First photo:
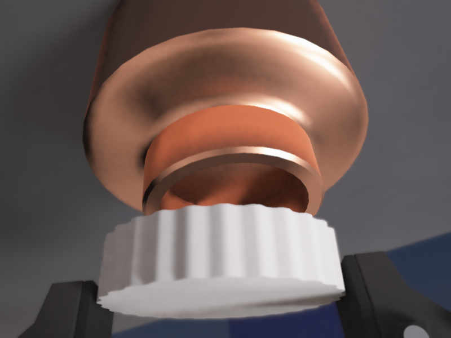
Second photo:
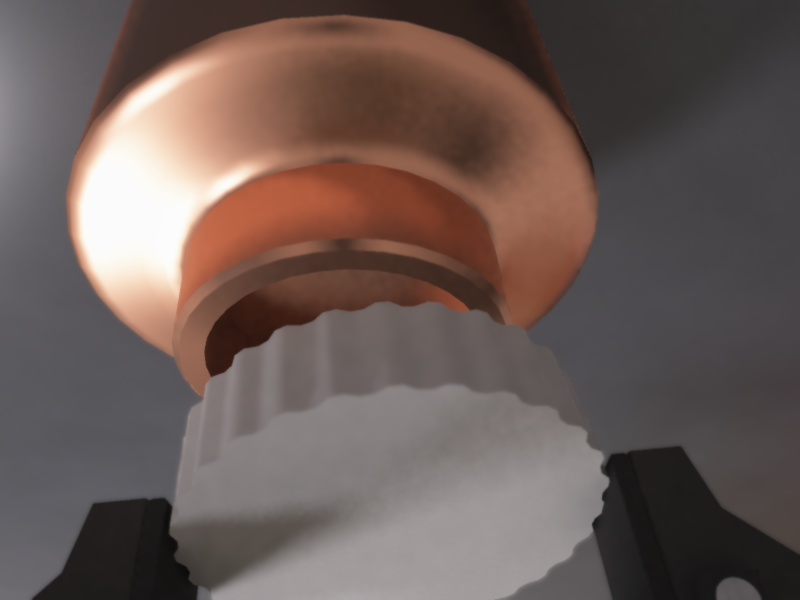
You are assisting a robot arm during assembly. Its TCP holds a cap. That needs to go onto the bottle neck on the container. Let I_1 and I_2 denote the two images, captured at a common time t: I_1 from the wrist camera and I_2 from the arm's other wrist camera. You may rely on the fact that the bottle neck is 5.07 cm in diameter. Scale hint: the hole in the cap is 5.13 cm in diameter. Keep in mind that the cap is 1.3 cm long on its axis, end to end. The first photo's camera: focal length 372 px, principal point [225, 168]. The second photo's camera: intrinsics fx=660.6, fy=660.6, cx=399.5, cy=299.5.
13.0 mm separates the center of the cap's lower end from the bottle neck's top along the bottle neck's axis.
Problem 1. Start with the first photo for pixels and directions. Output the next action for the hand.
Tilt the cap's rear end 3° right and 10° toward the camera, pivoting on its leading end. Move the cap 5 mm right and 4 mm away from the camera. Then guide it straight on.
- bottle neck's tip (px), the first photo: [234, 210]
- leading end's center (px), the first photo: [220, 247]
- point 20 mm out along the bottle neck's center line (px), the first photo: [242, 279]
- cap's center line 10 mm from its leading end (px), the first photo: [221, 289]
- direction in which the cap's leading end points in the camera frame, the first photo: [-0.04, -0.88, 0.48]
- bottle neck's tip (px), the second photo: [347, 361]
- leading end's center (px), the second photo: [385, 449]
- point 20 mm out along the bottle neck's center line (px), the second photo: [352, 487]
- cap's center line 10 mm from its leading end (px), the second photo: [393, 510]
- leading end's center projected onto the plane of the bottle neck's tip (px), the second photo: [379, 372]
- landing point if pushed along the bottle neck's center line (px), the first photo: [217, 204]
